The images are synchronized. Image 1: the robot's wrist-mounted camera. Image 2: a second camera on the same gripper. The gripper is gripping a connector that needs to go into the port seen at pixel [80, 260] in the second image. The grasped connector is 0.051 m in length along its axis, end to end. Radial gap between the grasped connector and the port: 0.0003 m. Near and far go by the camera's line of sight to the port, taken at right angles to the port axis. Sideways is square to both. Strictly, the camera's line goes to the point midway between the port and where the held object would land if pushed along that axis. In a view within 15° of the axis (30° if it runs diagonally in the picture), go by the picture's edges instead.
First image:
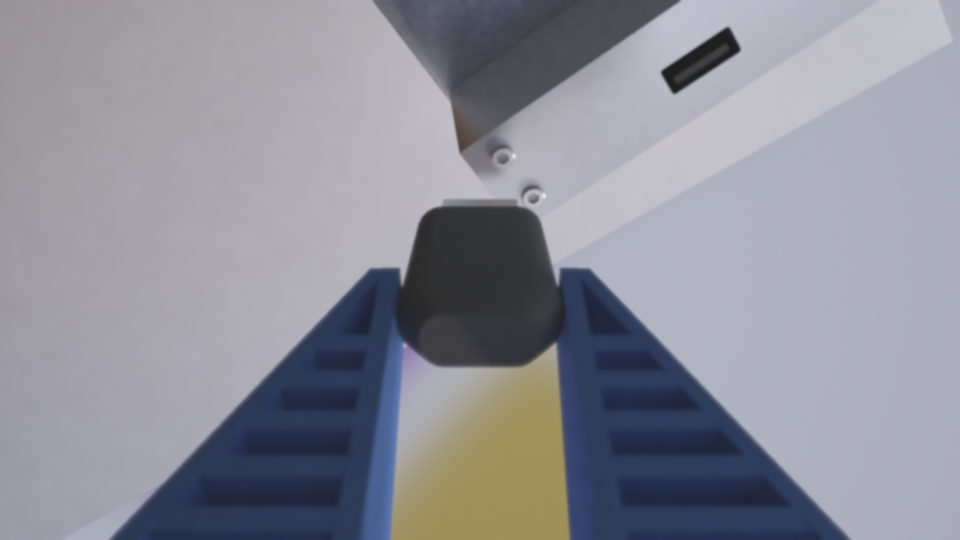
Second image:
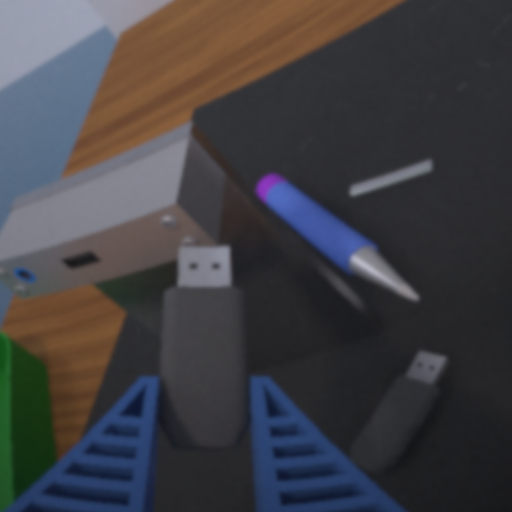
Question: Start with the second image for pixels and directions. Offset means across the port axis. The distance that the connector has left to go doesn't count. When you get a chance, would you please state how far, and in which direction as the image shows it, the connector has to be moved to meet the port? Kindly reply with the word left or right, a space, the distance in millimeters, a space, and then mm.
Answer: left 31 mm

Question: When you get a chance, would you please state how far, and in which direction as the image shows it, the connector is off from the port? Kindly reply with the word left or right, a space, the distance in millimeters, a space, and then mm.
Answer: right 31 mm

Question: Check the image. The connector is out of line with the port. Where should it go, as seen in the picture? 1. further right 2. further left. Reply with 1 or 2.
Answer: 2

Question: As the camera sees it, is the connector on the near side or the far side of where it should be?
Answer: the near side

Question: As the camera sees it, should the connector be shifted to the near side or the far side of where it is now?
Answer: the far side

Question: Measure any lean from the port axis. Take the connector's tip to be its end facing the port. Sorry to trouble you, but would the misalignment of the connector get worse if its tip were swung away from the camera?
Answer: No

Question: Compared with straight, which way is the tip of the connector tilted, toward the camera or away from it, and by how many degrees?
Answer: Toward the camera, 12°

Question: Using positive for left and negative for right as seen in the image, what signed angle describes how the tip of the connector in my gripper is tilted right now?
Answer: 8°

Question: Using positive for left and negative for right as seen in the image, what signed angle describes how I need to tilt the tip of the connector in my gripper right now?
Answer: -8°

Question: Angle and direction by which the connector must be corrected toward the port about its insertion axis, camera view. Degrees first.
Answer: 35° counterclockwise
